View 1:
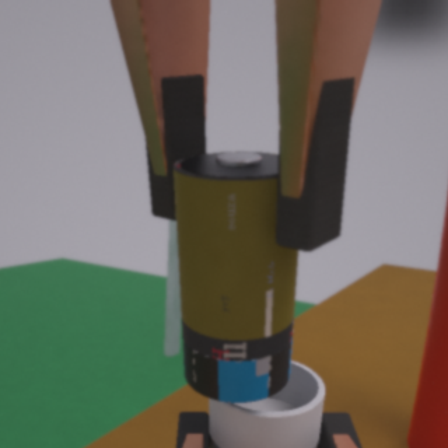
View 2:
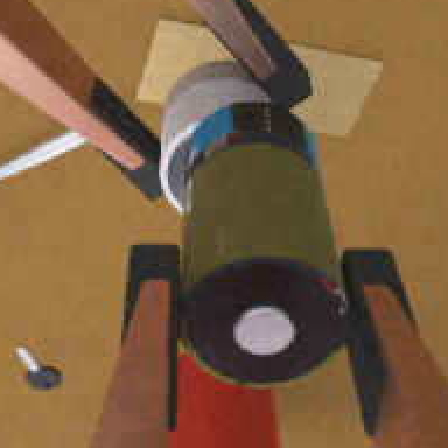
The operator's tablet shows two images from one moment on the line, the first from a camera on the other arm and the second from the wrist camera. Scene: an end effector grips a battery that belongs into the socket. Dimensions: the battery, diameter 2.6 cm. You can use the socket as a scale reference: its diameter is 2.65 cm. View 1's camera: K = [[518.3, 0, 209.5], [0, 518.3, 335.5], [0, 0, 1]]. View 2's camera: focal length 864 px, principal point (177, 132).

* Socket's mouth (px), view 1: (266, 382)
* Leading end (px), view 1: (236, 372)
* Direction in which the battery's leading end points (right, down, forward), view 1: [0.02, 0.86, 0.50]
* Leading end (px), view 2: (250, 157)
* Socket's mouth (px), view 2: (229, 174)
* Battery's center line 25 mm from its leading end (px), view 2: (256, 230)
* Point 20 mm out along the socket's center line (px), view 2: (233, 236)
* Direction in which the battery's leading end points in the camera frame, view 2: [0.03, -0.49, 0.87]
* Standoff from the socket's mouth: 5.2 mm
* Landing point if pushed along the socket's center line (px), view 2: (249, 143)
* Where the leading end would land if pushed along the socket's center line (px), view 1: (236, 390)
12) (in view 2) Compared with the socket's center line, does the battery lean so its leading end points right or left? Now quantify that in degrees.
1° right
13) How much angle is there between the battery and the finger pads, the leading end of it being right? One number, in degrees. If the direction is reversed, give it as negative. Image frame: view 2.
1
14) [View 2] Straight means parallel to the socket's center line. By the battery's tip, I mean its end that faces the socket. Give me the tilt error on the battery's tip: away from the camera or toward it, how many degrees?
Away from the camera, 4°
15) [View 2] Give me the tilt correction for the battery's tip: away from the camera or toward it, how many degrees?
Toward the camera, 4°
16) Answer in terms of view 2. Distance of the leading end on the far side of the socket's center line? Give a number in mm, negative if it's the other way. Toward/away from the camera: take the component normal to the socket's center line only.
-7.7
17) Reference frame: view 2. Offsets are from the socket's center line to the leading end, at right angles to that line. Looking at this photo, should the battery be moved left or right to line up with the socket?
It should be moved left.
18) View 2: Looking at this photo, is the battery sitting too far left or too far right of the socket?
It's sitting too far right.
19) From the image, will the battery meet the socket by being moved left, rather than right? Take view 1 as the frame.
No
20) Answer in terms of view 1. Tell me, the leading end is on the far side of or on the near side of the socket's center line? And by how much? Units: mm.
4.6 mm to the near side
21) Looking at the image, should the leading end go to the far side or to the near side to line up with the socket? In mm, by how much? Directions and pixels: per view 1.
4.6 mm to the far side
